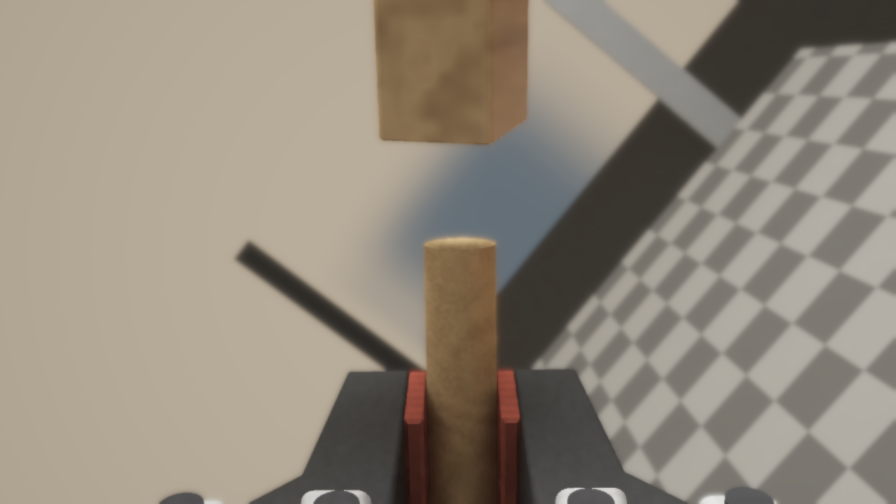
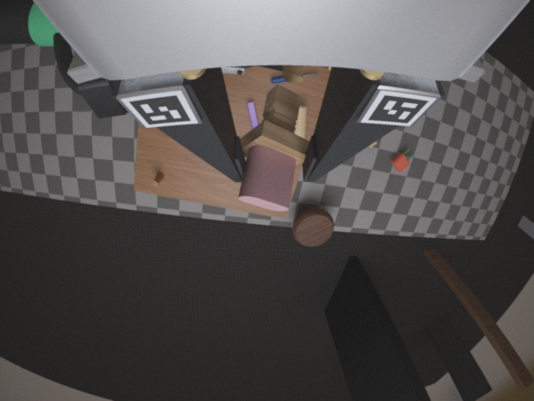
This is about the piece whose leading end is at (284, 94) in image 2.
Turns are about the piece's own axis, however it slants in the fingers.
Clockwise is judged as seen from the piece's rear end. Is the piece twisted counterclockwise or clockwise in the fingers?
clockwise
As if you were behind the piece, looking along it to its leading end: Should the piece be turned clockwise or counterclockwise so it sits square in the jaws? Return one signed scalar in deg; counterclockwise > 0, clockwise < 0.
+32
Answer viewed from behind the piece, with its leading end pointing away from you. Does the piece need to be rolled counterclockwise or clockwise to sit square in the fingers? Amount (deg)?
counterclockwise, 32 degrees
